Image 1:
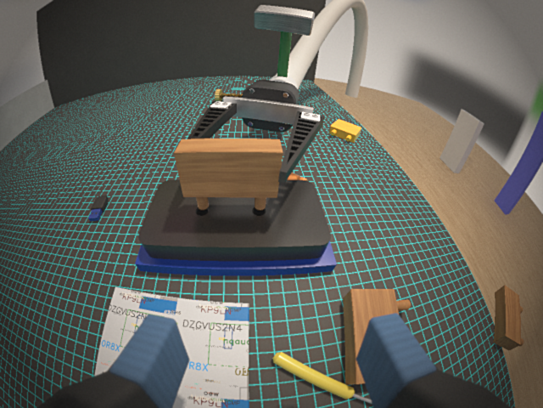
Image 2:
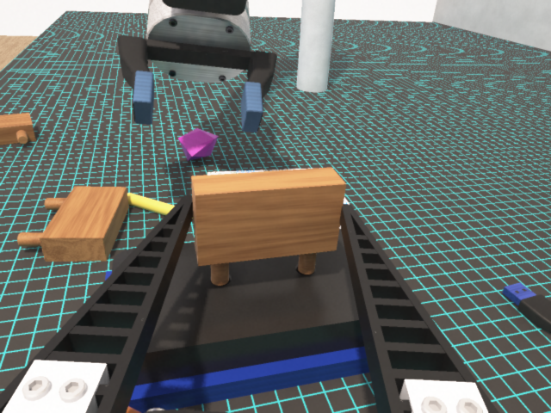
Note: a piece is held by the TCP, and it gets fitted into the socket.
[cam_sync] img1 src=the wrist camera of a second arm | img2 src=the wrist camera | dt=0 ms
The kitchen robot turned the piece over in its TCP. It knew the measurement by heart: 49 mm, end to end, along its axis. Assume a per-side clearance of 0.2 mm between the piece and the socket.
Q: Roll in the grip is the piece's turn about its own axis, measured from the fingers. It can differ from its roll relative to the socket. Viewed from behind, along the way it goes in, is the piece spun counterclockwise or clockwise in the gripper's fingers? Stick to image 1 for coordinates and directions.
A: counterclockwise

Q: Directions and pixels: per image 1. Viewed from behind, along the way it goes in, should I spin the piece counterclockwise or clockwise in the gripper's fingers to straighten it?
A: clockwise

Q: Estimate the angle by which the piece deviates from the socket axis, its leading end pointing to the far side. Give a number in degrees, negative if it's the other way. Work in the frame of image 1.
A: 0

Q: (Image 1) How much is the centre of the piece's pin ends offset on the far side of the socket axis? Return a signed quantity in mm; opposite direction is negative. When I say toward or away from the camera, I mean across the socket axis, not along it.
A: 2.9

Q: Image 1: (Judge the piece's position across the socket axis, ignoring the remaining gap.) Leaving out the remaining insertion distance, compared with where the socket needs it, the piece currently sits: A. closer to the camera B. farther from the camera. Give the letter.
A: B
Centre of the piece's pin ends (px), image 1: (231, 206)
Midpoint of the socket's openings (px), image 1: (230, 210)
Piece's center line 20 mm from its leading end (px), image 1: (230, 184)
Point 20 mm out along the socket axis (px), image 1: (228, 188)
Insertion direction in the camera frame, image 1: [-0.08, 0.72, 0.69]
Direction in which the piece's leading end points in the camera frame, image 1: [-0.08, 0.72, 0.69]
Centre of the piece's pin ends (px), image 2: (264, 275)
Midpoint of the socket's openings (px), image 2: (264, 273)
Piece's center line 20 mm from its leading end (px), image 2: (266, 239)
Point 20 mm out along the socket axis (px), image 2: (266, 238)
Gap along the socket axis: 1.5 mm
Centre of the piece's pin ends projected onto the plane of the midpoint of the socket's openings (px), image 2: (263, 277)
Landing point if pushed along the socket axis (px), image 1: (231, 207)

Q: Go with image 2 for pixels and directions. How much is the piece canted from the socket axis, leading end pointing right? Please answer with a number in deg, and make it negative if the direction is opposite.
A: 0

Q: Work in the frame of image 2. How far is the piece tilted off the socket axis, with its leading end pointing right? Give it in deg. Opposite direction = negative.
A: 0
